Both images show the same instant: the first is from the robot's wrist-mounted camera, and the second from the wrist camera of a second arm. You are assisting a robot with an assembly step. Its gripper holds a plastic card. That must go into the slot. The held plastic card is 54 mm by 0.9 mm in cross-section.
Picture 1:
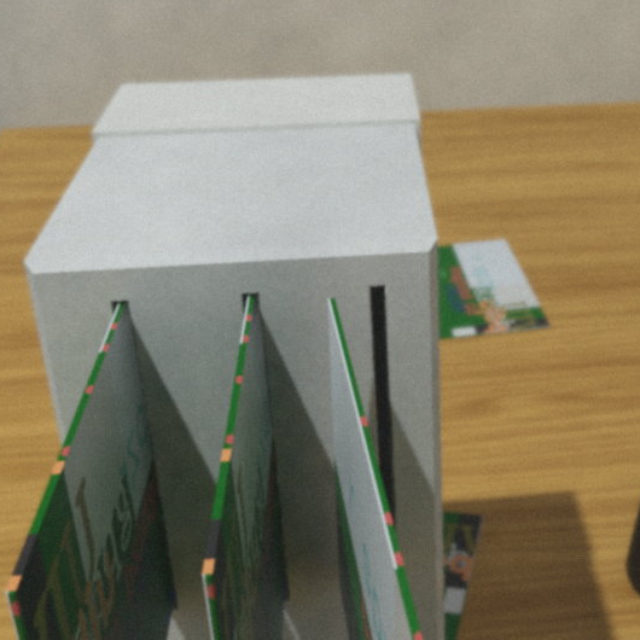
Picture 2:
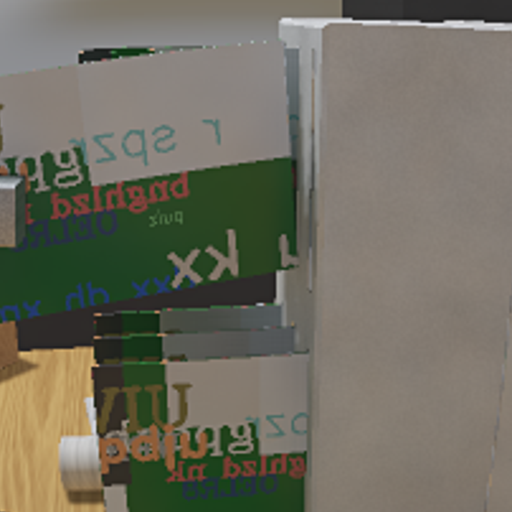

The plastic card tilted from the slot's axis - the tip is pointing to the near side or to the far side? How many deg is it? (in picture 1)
Near side, 5 deg
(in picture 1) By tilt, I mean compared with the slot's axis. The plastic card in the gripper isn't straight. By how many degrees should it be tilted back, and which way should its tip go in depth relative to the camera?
5°, tip away from the camera
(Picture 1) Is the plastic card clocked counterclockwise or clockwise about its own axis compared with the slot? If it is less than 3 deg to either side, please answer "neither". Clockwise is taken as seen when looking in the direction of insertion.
neither
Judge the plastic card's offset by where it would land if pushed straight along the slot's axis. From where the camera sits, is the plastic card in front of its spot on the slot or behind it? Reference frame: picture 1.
in front
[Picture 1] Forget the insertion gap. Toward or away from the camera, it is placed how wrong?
Too much toward the camera
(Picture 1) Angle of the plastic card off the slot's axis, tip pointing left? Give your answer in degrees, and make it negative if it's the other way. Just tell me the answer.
8
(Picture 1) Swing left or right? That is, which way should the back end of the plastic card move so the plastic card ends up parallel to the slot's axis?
Left
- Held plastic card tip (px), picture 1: (337, 453)
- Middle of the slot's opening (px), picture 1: (385, 449)
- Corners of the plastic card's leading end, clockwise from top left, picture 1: (327, 306), (334, 305), (344, 577), (338, 578)
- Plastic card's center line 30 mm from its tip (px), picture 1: (373, 623)
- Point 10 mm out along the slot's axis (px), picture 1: (387, 494)
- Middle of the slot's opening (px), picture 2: (311, 173)
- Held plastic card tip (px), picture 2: (290, 156)
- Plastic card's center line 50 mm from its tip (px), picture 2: (73, 190)
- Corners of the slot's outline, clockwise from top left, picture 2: (313, 51), (315, 51), (310, 290), (308, 287)
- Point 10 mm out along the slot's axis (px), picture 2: (267, 174)
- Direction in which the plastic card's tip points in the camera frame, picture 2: [0.94, -0.19, 0.29]
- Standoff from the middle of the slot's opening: 3.5 mm
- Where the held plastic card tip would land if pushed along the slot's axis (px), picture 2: (305, 156)
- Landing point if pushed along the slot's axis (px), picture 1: (337, 438)
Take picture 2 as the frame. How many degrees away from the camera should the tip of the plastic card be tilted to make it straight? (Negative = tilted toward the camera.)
-7°
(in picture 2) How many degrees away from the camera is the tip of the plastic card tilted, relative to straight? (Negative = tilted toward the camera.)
7°
